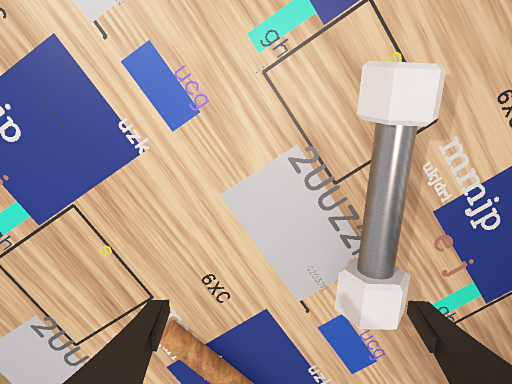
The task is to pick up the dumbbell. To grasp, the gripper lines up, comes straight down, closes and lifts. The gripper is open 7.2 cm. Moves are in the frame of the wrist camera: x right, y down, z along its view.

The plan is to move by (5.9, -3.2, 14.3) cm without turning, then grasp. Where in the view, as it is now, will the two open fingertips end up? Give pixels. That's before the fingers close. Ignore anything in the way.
(306, 196) and (418, 196)

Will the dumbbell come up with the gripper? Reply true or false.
true

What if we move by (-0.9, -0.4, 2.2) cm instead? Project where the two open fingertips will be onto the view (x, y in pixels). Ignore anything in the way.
(158, 277) and (359, 278)

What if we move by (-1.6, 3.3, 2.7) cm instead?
(142, 375) and (337, 376)

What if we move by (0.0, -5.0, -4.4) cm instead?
(123, 114) and (488, 116)

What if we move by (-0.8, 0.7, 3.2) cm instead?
(166, 301) and (354, 301)

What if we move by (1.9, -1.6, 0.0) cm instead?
(232, 251) and (469, 252)
